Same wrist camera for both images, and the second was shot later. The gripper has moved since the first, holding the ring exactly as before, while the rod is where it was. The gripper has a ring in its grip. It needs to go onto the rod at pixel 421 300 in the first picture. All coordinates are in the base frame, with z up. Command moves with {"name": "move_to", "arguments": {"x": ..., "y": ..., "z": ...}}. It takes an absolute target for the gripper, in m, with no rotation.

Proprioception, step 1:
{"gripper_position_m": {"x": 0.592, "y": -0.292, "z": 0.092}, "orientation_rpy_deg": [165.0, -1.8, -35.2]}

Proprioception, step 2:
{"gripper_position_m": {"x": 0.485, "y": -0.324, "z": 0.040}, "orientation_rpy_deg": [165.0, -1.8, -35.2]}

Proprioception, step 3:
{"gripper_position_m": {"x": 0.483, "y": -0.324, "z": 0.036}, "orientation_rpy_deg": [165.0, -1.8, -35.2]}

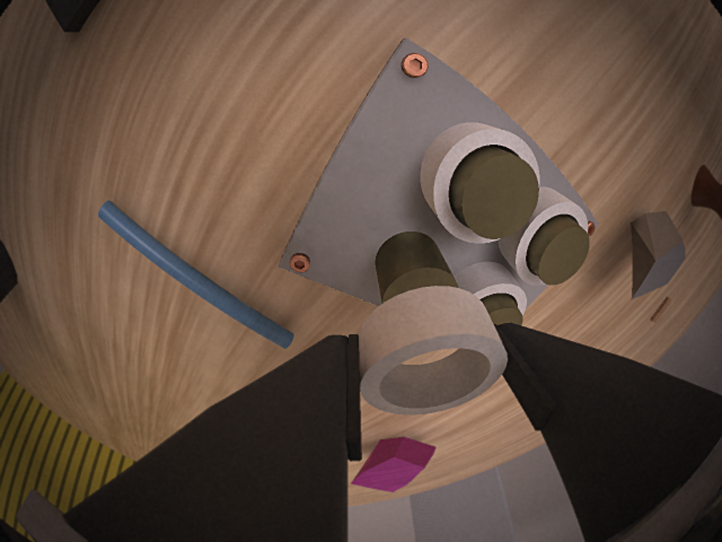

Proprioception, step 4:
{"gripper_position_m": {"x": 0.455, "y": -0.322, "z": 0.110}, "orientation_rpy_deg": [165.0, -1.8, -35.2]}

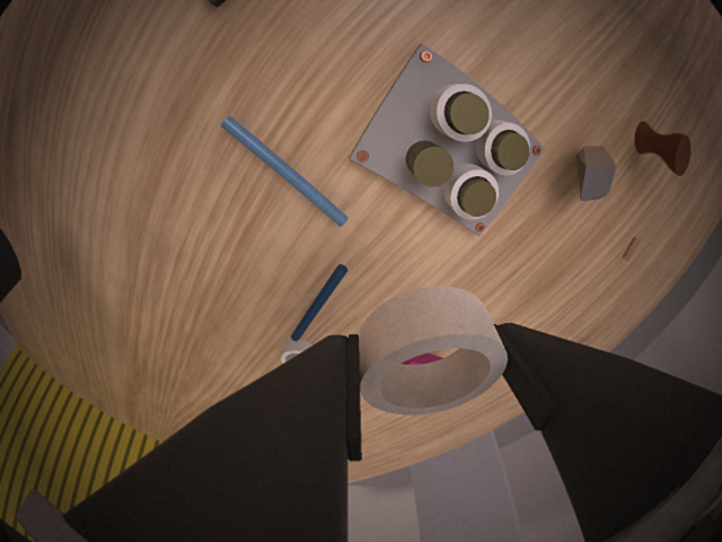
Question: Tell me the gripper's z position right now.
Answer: 0.110 m
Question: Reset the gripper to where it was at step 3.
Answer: {"name": "move_to", "arguments": {"x": 0.483, "y": -0.324, "z": 0.036}}
